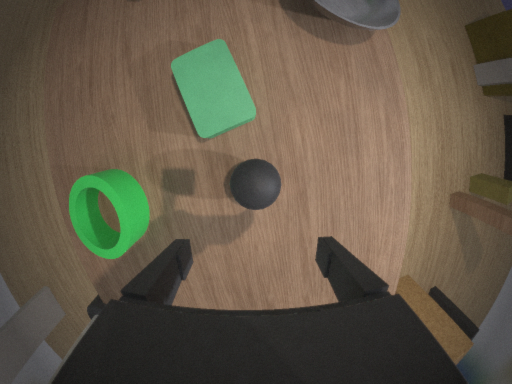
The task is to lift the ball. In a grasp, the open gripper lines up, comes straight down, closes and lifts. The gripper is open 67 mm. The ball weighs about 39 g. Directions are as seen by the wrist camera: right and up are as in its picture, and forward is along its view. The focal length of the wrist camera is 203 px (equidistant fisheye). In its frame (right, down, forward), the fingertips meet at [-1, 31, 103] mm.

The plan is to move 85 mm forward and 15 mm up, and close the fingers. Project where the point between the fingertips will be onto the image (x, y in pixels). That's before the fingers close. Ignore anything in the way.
[254, 209]

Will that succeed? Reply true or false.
false

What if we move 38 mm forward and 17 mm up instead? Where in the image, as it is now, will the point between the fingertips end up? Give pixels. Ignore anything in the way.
[254, 212]

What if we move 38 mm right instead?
[323, 249]

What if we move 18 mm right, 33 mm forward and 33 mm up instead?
[281, 189]

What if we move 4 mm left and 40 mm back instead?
[239, 284]
